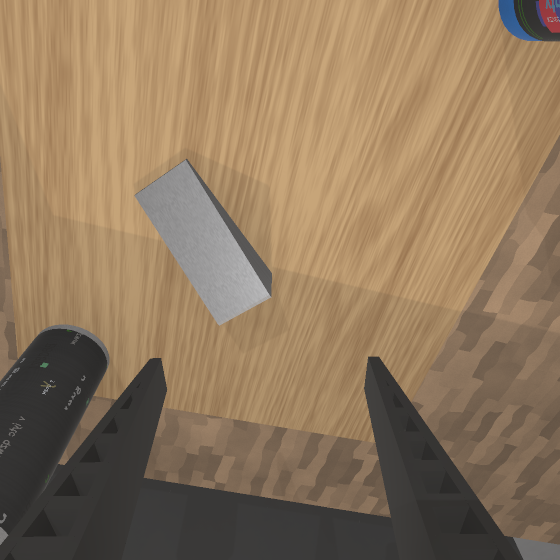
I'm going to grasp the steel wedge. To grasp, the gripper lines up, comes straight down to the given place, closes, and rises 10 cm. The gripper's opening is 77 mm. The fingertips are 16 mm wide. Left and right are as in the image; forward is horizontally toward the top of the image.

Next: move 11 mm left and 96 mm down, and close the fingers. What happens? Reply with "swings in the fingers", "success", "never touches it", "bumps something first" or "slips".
slips

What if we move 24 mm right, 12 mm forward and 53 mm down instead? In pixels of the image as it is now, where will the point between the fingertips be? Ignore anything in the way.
[318, 277]

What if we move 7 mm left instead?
[247, 373]

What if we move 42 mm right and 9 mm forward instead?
[378, 354]

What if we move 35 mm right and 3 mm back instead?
[355, 378]

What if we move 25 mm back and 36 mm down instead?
[268, 361]

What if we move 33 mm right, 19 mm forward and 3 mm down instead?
[354, 328]

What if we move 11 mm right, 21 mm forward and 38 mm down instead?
[291, 276]

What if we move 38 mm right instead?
[365, 373]
